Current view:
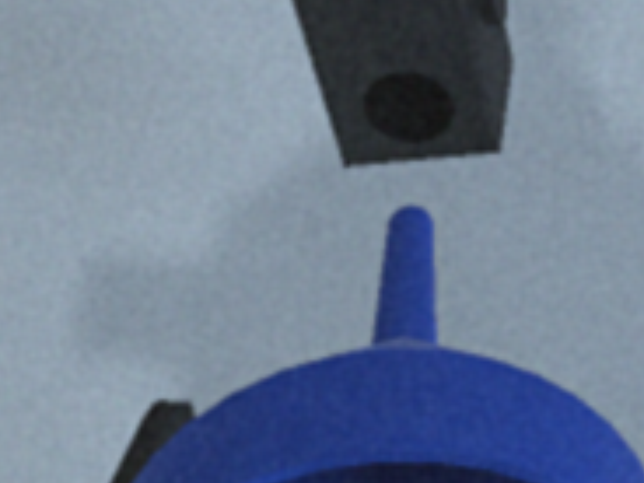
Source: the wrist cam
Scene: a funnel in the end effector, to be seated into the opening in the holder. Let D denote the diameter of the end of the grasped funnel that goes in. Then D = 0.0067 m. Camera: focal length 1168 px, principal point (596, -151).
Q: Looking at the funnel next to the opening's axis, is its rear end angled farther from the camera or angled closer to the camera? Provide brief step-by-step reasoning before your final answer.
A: If it were straight, the funnel would be seen about 46° from end-on
It's seen about 31° from end-on
Its rear end leans 46 - 31 = 15° closer to the camera, so its tip points farther from the camera
Answer: closer
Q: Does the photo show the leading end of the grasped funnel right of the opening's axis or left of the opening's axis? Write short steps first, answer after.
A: Tip at (410, 225), opening at (409, 107)
Gap along the axis ≈ 19.1 mm
Pushed straight in, it lands at (434, 117)
Its miss has a component of 26.7 px right
Scale that way ≈ 7.64 px/mm
Offset = 26.7 / 7.64 = 3.5 mm
Answer: right
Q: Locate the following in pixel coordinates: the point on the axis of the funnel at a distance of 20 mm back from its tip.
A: (404, 334)
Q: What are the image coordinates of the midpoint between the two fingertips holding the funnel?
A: (434, 433)
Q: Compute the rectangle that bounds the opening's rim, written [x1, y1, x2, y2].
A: [363, 71, 454, 142]
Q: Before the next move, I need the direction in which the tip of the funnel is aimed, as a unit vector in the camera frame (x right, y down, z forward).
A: [-0.13, -0.24, 0.96]
